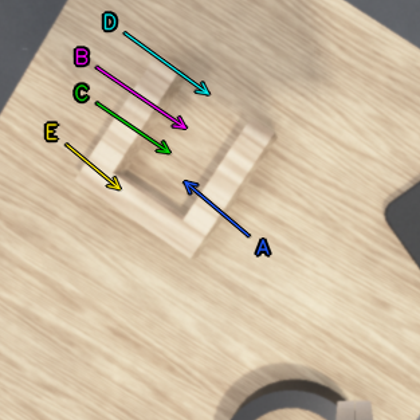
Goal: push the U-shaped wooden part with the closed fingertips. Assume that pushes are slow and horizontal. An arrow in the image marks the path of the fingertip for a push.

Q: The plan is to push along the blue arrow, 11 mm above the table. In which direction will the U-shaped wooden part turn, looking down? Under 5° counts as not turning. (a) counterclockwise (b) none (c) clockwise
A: b
